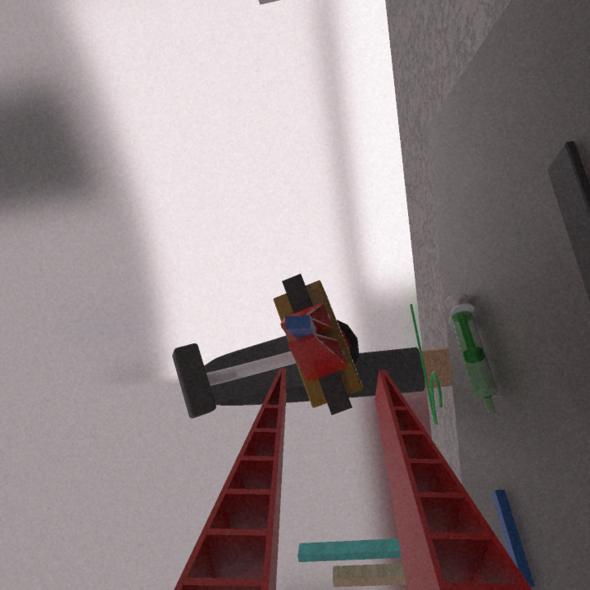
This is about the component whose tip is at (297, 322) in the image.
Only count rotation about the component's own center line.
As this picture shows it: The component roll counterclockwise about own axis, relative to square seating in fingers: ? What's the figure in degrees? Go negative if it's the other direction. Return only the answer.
-18

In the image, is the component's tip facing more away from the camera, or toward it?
toward

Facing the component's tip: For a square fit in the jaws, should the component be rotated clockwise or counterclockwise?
counterclockwise

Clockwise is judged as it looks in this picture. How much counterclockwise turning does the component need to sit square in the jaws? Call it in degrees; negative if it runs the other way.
18
